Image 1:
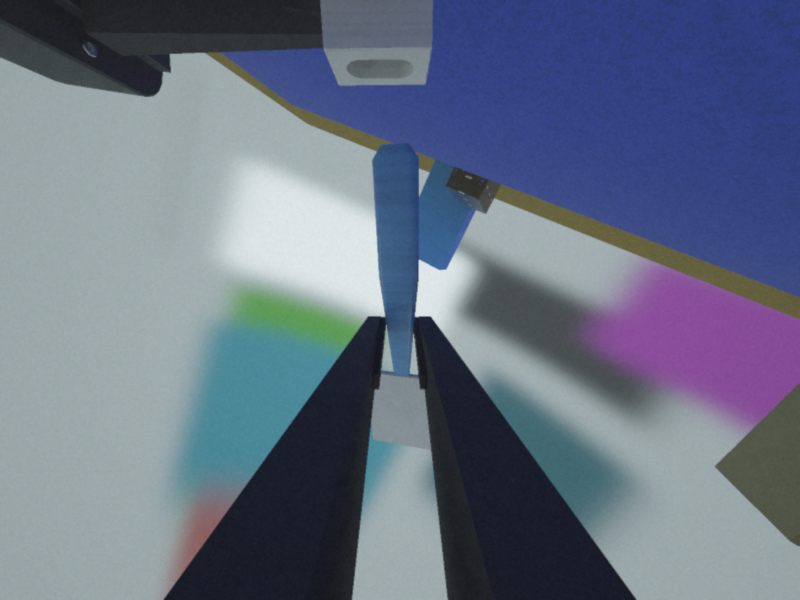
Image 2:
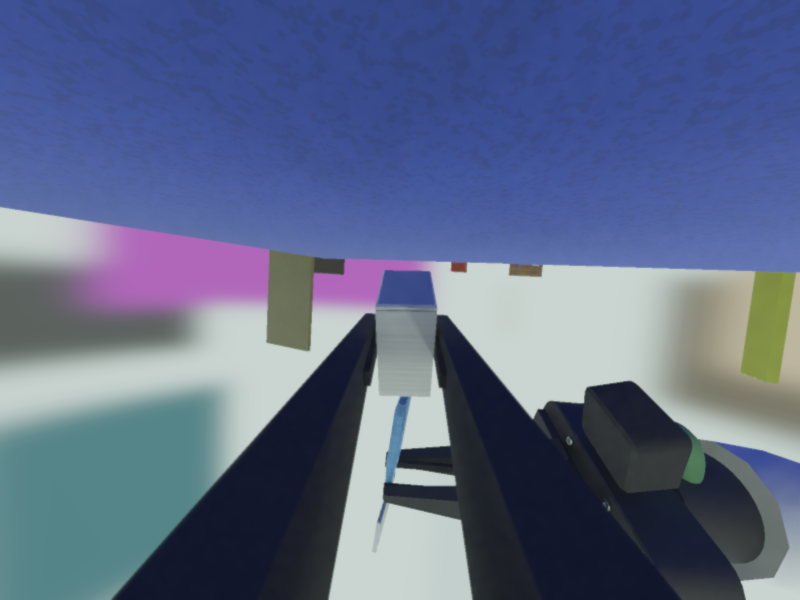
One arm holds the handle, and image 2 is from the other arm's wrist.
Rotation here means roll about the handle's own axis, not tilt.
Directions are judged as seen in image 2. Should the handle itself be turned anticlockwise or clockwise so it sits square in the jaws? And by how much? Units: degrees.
Anticlockwise, 14°
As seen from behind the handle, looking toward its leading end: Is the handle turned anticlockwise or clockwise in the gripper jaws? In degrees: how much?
Anticlockwise, 14°
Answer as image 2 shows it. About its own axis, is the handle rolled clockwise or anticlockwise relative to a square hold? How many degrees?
Clockwise, 14°
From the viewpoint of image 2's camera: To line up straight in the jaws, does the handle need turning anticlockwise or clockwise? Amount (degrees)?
Anticlockwise, 14°
